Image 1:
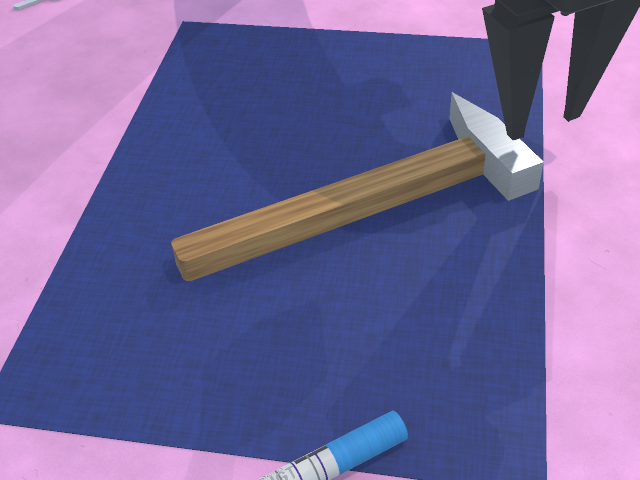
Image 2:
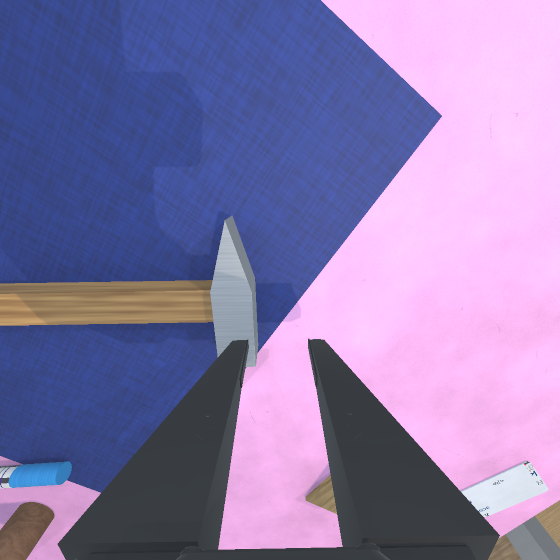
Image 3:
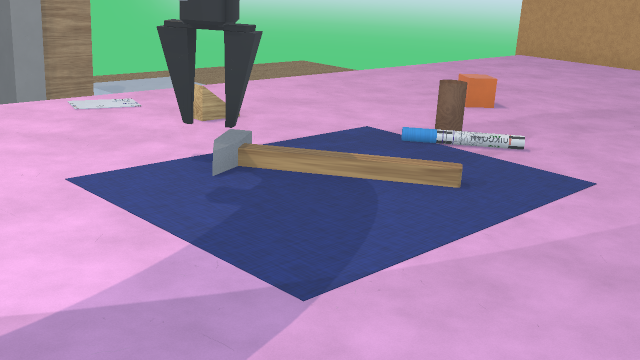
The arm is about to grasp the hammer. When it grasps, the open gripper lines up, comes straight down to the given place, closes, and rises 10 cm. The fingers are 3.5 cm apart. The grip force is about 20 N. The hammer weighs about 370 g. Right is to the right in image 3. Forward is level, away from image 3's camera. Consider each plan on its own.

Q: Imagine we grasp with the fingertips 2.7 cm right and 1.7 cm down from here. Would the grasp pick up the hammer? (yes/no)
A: yes

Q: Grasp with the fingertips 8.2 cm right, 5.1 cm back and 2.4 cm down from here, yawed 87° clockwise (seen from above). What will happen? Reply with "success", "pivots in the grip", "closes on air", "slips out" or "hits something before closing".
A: hits something before closing

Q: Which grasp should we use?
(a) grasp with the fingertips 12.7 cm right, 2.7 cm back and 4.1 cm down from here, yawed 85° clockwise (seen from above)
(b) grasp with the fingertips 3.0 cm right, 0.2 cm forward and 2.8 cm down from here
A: (b)

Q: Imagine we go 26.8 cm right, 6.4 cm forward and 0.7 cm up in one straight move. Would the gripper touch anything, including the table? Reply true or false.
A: false

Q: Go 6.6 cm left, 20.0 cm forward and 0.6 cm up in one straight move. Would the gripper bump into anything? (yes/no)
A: yes

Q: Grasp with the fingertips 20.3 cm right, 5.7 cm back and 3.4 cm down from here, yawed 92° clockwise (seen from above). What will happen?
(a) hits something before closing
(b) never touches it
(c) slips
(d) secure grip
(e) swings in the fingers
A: a

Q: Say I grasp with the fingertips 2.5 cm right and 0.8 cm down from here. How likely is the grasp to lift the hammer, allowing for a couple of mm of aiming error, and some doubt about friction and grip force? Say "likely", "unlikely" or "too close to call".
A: too close to call
